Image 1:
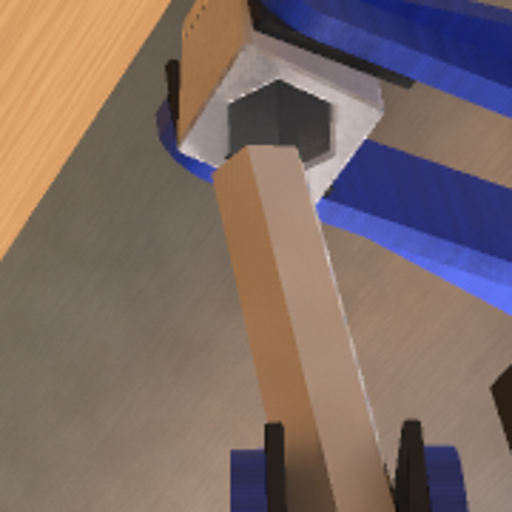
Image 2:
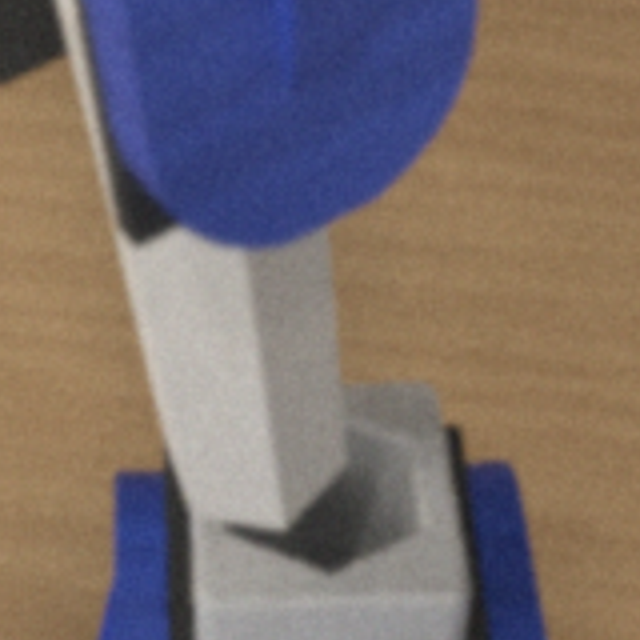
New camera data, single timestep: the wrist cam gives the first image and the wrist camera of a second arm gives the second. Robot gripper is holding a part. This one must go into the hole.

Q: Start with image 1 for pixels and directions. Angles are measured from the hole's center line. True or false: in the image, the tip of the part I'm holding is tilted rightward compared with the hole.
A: False

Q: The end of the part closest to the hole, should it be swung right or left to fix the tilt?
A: It should be swung right.

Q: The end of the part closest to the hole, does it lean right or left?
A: It leans left.

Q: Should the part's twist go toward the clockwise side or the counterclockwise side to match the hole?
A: clockwise

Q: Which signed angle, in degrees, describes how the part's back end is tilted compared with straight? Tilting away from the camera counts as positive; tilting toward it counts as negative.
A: +13°

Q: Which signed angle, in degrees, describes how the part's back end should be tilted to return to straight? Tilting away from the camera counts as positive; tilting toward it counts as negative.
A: -13°

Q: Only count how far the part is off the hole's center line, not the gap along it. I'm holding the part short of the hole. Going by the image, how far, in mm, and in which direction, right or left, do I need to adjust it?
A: 2 mm, right

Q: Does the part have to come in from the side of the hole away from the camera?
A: Yes

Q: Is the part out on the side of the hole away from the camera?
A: Yes

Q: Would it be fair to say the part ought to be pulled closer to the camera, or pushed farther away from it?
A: pulled
